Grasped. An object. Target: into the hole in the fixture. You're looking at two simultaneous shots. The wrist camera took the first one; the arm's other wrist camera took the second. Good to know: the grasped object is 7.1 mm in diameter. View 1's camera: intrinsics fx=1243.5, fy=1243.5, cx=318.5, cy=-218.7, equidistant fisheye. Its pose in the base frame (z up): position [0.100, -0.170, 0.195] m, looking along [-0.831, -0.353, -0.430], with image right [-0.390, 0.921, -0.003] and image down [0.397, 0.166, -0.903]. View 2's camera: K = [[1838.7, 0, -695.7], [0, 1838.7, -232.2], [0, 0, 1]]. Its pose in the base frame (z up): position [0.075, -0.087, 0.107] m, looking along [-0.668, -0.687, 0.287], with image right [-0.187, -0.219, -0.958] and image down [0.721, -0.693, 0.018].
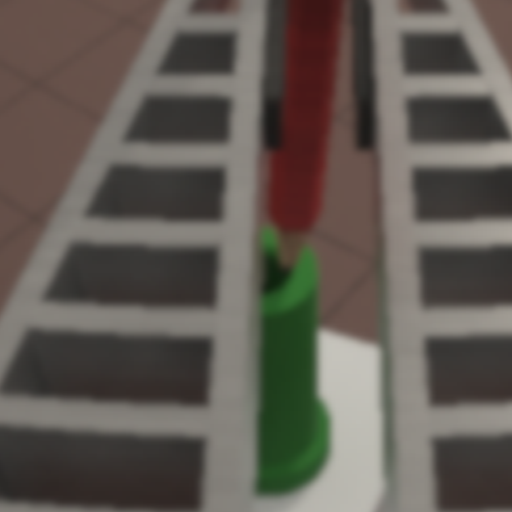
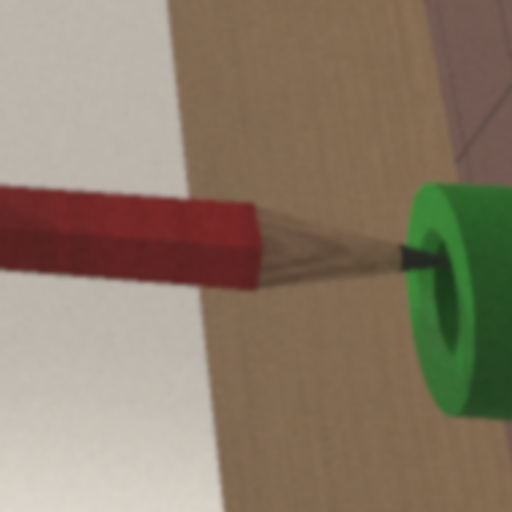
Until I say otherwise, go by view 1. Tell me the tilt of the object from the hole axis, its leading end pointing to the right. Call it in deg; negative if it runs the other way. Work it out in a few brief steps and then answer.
Leading end at (287, 276)
30 mm back along its center line: (302, 119)
If it were straight, that would be at (283, 109)
The difference has a component of 18.1 px to the right
At about 8.46 px/mm, that's 18.1 / 8.46 = 2.1 mm
Its back end leans asin(2.1 / 30) = 4° that way, so its leading end points to the left
Answer: -4

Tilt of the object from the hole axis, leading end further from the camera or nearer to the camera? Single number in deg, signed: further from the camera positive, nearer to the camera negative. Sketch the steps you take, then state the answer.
If it were straight, the object would be seen about 42° from end-on
It's seen about 39° from end-on
Its back end leans 42 - 39 = 3° nearer to the camera, so its leading end points further from the camera
Answer: +3

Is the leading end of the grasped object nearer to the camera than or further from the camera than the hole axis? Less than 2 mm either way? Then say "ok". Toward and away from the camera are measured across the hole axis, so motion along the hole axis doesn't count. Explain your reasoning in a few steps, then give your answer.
View 1: leading end at (287, 276), hole at (257, 269)
View 2: leading end at (446, 261), hole at (438, 297)
Let g be the gap along the axis, d the offset away from view 1's camera, and s the offset to the right in view 1
s ≈ 4.1 mm
In view 1 it looks -1.0 mm out along the axis: 0.67 g + 0.74 d - 0.01 s = -1.0
In view 2 it looks -0.7 mm out along the axis: 0.97 g + 0.2 d - 0.14 s = -0.7
Solving: g = 0.2 mm, d = -1.4 mm
Answer: ok

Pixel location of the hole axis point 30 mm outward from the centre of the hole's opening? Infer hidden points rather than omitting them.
(249, 103)

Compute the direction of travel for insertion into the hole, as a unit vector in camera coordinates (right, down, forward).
[0.00, 0.90, 0.43]

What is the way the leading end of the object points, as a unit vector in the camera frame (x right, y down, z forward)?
[-0.07, 0.87, 0.48]

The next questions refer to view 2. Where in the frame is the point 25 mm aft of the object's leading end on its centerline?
(70, 232)

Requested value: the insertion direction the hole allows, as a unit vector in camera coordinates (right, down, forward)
[0.96, -0.02, -0.29]

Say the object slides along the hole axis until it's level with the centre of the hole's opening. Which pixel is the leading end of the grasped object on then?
(449, 261)

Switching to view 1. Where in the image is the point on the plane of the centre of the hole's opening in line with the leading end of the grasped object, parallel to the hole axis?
(288, 277)

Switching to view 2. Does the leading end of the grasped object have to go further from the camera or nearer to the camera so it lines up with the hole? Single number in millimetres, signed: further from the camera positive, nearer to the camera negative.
+3.5
